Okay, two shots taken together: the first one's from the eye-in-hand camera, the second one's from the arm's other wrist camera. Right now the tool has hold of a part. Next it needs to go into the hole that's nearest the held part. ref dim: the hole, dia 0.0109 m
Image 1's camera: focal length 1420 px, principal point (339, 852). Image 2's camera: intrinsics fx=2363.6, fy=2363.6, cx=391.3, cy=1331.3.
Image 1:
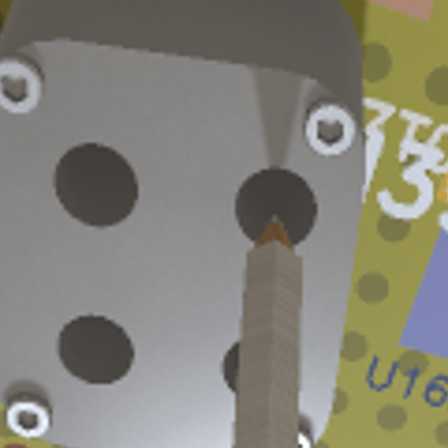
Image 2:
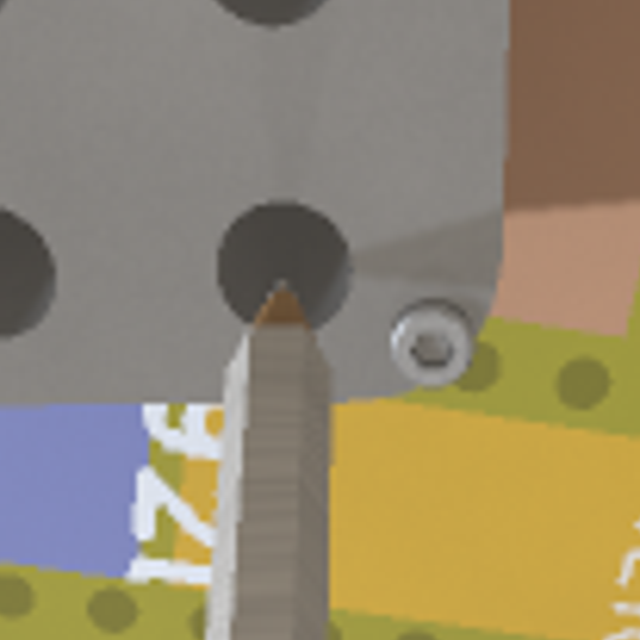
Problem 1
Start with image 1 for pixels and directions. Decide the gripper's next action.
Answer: It's lined up and straight, so push it straight in.
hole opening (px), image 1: (276, 209)
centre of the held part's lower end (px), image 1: (275, 218)
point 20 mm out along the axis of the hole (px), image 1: (272, 287)
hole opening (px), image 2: (284, 270)
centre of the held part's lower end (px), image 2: (283, 284)
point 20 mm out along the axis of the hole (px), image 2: (278, 399)
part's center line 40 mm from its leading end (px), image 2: (270, 566)
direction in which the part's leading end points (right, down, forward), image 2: [-0.01, -0.77, 0.64]
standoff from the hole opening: 2.3 mm
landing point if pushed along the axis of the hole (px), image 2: (284, 270)
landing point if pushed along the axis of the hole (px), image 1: (276, 209)
